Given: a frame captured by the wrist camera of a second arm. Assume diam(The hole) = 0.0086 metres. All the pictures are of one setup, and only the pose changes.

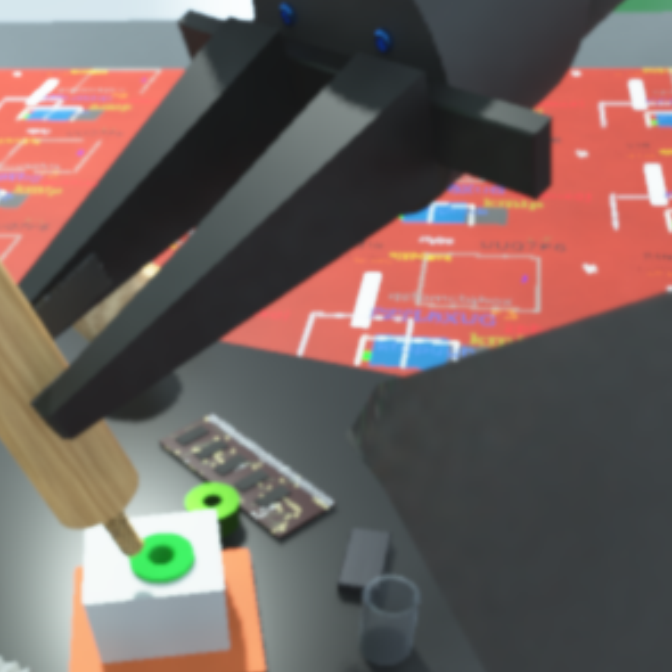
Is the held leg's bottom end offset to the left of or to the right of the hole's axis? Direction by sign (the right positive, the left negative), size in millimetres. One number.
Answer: -8.3
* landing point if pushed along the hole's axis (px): (138, 569)

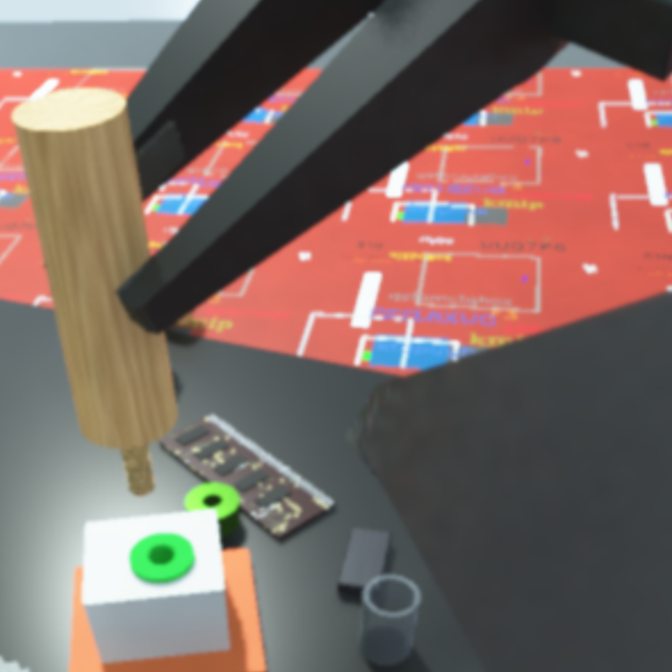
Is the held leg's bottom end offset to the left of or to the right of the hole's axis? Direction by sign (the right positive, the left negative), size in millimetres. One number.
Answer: -2.0
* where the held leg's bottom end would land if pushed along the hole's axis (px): (155, 558)

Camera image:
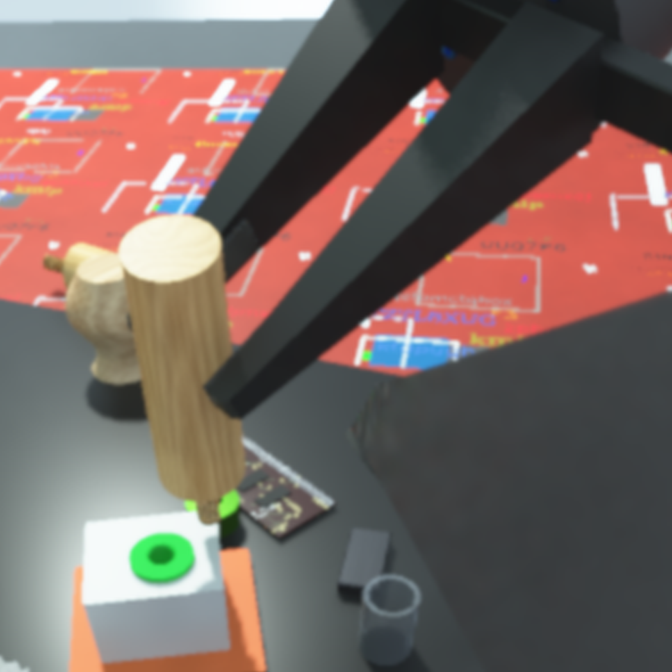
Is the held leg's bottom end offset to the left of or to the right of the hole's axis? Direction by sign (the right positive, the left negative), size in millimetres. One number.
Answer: 17.2
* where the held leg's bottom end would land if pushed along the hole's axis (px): (209, 525)
